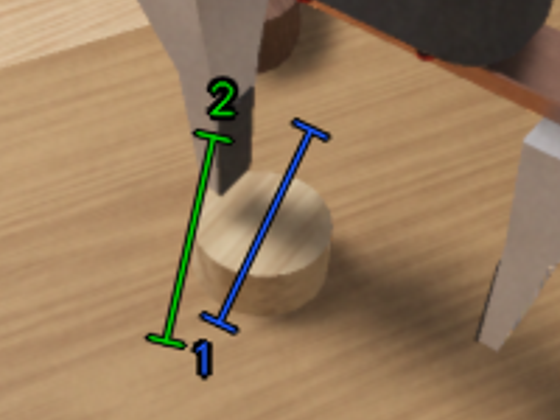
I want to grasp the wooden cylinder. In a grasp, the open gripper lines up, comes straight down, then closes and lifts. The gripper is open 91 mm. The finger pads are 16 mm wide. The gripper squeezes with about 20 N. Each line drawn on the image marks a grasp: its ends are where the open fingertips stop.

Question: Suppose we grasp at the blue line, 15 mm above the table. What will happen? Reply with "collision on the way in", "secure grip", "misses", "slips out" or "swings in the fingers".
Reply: secure grip
